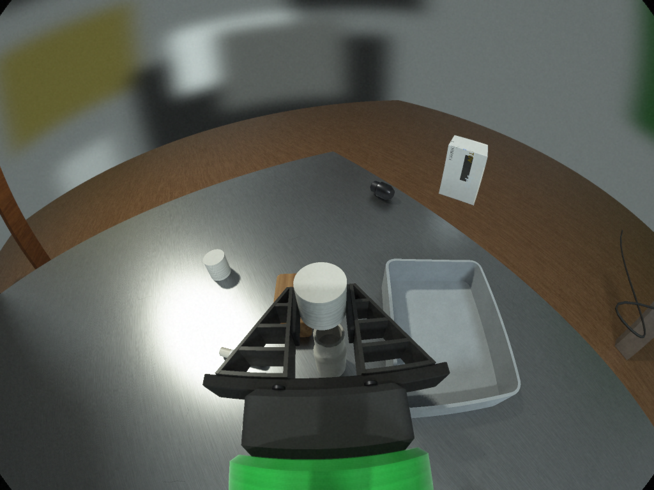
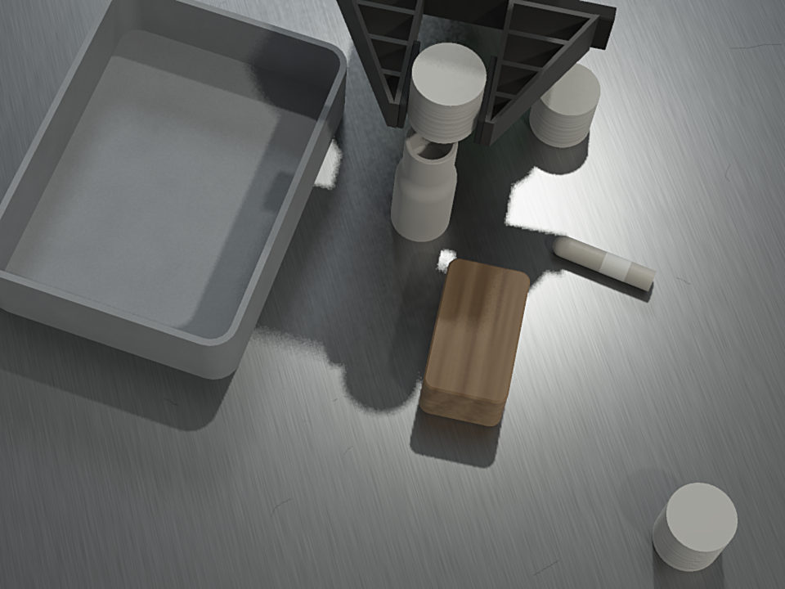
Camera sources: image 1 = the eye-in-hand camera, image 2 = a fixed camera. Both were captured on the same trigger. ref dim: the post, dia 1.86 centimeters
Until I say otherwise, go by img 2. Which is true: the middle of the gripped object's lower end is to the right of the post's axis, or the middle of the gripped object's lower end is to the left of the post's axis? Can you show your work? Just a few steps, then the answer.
Lower end at (442, 113), post at (431, 140)
Gap along the axis ≈ 22.1 mm
Pushed straight on, it lands at (437, 146)
Its miss has a component of 6.6 px right
Scale that way ≈ 2.87 px/mm
Offset = 6.6 / 2.87 = 2.3 mm
Final answer: right
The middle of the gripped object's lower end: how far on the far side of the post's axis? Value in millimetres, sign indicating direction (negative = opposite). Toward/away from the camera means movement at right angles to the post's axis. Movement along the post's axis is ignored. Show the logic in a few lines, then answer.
Img 2: lower end at (442, 113), post at (431, 140)
Img 1: lower end at (322, 310), post at (328, 333)
Let g be the gap along the axis, d the offset away from img 2's camera, and s the offset to the right in img 2
s ≈ 2.3 mm
In img 2 it looks 9.8 mm out along the axis: 0.52 g + 0.85 d = 9.8
In img 1 it looks 12.1 mm out along the axis: 0.47 g - 0.88 d - 0.03 s = 12.1
Solving: g = 22.1 mm, d = -2.0 mm
Final answer: -2.0
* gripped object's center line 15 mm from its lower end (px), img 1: (321, 293)
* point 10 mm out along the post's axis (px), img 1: (328, 324)
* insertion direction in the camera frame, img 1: [0.04, 0.75, 0.66]
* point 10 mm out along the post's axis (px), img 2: (434, 125)
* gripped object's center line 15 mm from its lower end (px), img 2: (446, 88)
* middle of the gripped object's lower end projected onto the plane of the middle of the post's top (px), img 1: (324, 330)
